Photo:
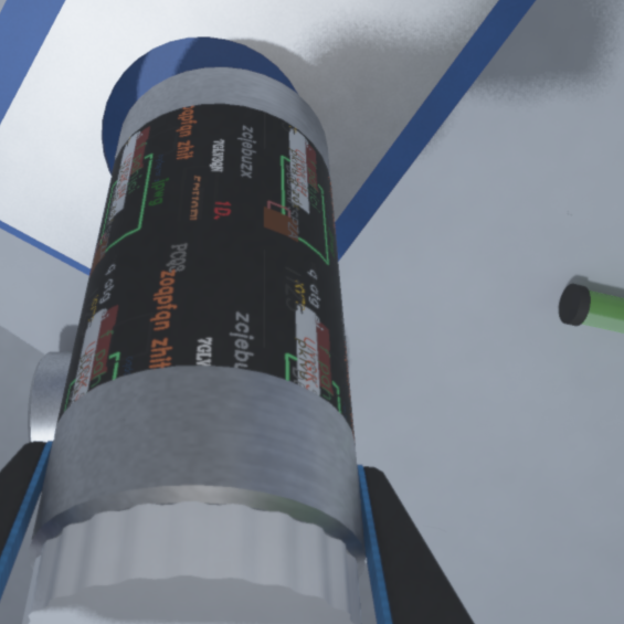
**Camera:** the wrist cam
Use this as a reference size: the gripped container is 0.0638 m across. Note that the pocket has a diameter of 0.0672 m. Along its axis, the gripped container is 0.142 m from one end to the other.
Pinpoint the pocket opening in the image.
(205, 142)
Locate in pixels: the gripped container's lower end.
(224, 153)
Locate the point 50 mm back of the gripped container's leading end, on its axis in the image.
(217, 271)
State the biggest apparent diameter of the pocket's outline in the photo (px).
209 px
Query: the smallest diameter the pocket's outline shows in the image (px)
198 px
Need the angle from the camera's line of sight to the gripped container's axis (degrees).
38°
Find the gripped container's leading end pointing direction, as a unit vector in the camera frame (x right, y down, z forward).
[-0.01, -0.70, 0.72]
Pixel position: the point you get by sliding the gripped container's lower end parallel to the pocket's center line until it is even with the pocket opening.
(226, 141)
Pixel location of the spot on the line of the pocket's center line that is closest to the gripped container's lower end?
(203, 153)
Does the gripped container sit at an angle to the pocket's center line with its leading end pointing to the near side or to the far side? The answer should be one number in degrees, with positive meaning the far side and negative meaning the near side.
-20
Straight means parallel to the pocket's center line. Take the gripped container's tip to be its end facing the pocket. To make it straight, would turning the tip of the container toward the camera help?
No
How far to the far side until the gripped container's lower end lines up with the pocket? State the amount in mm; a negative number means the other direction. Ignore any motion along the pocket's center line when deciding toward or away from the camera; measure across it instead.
1
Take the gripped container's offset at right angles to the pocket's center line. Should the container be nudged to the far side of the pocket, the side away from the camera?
Yes
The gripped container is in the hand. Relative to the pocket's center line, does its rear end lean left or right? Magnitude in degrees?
right, 4°
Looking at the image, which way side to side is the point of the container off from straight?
Left
